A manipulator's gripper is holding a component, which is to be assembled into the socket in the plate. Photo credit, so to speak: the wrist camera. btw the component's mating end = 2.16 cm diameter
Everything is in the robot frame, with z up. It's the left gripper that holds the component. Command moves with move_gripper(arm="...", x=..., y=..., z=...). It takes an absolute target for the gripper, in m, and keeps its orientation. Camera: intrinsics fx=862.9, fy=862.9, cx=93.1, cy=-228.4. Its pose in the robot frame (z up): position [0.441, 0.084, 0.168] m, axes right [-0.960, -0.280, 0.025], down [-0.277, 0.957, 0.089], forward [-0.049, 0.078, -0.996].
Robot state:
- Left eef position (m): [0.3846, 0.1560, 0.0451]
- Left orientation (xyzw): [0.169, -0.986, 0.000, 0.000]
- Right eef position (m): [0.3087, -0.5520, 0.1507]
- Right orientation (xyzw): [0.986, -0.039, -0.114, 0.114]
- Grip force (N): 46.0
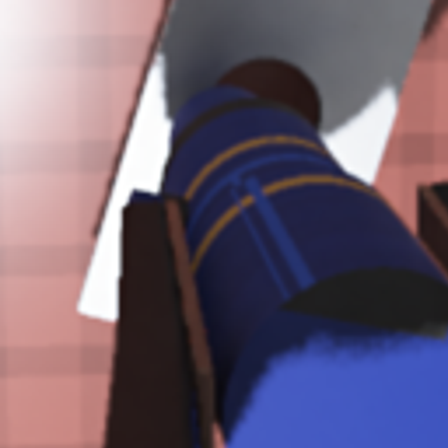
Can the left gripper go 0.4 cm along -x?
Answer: move_gripper(arm="left", x=0.3806, y=0.1560, z=0.0451)
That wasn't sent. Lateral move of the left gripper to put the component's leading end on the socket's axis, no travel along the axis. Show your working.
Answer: Now at [0.3846, 0.1560, 0.0451]
Move by [-0.0075, -0.0063, 0.0000]
x: 0.3846 - 0.0075 = 0.3771
y: 0.1560 - 0.0063 = 0.1497
z: 0.0451 + 0.0000 = 0.0451
Answer: move_gripper(arm="left", x=0.3771, y=0.1497, z=0.0451)
